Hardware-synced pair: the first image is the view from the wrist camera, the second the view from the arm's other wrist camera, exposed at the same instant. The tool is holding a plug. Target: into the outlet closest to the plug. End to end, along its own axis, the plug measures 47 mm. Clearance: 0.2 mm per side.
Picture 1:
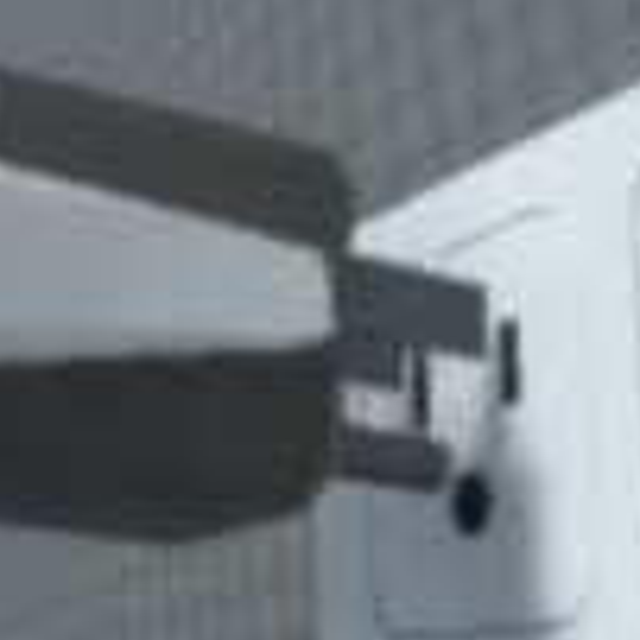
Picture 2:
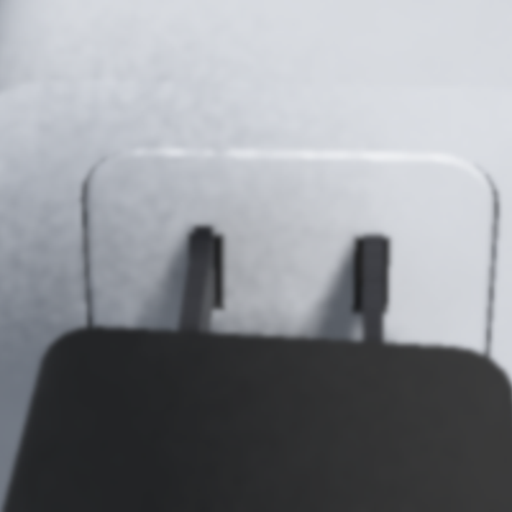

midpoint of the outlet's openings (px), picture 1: [467, 435]
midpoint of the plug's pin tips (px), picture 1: [441, 399]
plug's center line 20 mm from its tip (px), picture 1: [227, 357]
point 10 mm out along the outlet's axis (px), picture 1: [369, 428]
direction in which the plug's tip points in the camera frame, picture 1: [0.89, 0.13, 0.43]
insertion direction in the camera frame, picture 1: [0.87, 0.03, 0.49]
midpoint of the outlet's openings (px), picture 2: [288, 324]
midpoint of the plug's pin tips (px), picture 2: [288, 320]
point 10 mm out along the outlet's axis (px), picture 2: [288, 428]
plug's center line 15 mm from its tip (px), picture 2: [277, 467]
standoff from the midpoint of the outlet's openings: 2.5 mm
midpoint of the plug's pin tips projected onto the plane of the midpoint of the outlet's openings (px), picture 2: [288, 295]
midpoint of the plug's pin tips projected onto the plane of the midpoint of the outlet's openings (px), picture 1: [465, 401]
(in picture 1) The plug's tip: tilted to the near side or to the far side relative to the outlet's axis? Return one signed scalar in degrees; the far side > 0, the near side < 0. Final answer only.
-4
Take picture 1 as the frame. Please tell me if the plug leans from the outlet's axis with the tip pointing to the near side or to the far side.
near side
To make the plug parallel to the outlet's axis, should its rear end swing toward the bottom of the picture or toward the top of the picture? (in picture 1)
down
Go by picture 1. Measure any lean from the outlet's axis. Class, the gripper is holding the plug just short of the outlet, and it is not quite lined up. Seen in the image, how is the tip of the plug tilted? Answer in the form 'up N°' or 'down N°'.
down 5°
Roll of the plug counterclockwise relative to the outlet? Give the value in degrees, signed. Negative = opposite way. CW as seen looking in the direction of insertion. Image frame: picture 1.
0
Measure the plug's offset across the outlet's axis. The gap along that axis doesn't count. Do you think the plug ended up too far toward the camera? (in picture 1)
No
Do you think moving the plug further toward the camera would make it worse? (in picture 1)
No
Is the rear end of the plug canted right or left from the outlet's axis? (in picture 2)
left
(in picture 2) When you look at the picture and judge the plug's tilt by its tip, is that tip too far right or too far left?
The tip is too far right.
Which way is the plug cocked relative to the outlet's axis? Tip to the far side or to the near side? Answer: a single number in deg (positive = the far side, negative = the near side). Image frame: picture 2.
6
